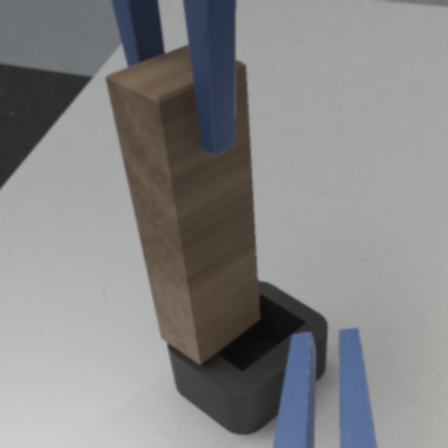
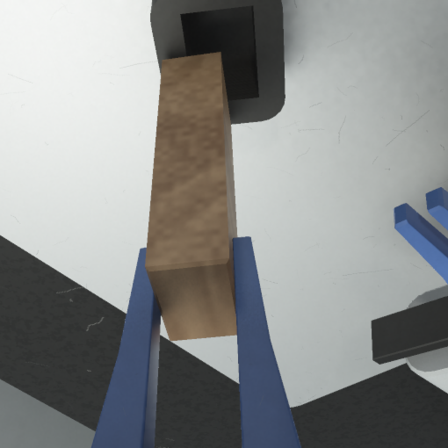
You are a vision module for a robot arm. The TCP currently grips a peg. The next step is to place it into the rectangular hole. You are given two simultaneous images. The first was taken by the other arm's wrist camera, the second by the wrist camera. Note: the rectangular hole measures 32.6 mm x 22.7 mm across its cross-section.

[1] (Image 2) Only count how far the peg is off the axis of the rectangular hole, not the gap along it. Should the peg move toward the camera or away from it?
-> toward
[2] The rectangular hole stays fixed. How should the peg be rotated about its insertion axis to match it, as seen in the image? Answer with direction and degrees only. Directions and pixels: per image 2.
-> clockwise 2 degrees
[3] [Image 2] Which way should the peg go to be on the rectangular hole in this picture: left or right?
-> right
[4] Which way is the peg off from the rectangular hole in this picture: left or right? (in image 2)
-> left
